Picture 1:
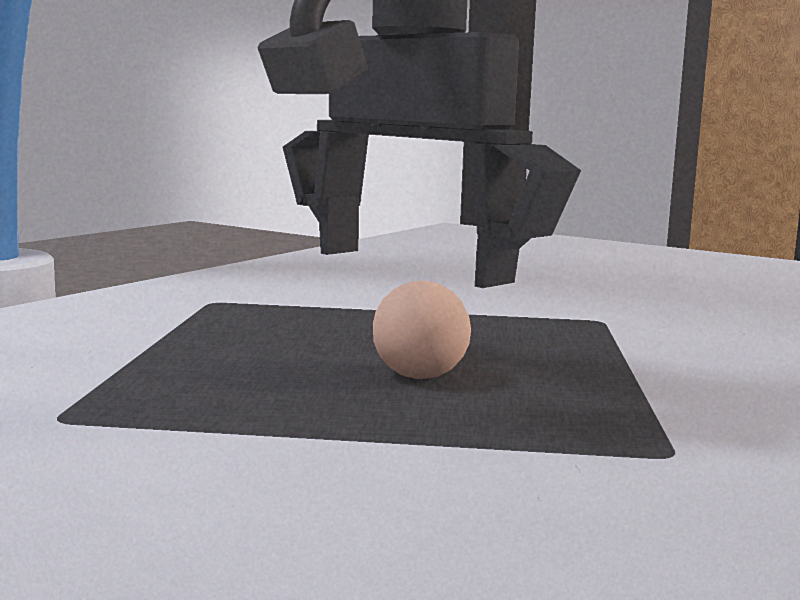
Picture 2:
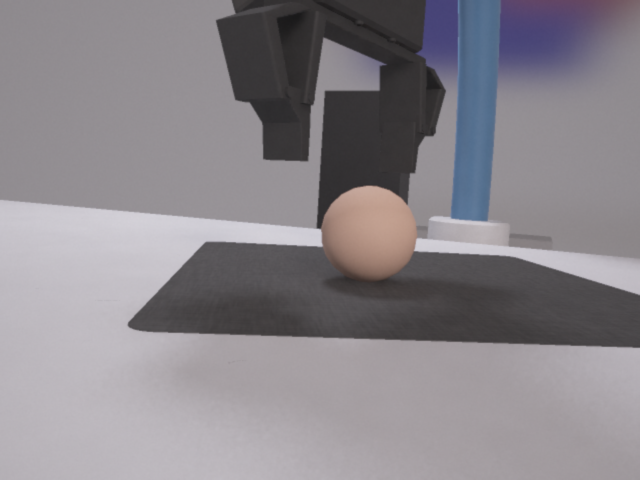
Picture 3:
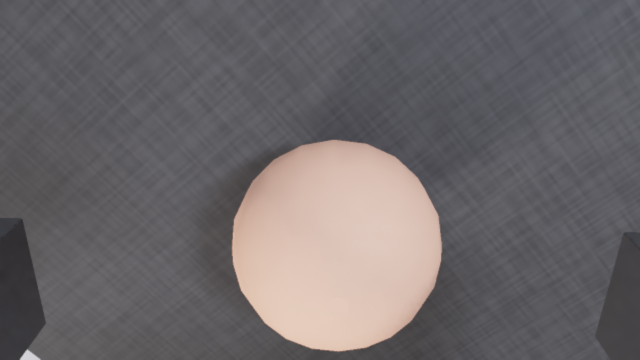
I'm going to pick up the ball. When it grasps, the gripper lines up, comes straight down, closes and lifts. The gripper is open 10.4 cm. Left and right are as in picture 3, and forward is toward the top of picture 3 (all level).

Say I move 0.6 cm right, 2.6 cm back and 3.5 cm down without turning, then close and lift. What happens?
It's held firmly, and lifts cleanly.

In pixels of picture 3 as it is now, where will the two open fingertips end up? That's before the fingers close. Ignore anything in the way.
(144, 283) and (547, 292)

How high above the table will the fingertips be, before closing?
2.4 cm

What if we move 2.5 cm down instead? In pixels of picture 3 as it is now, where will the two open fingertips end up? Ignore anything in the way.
(89, 209) and (556, 220)

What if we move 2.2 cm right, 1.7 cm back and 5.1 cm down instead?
(214, 220) and (591, 229)
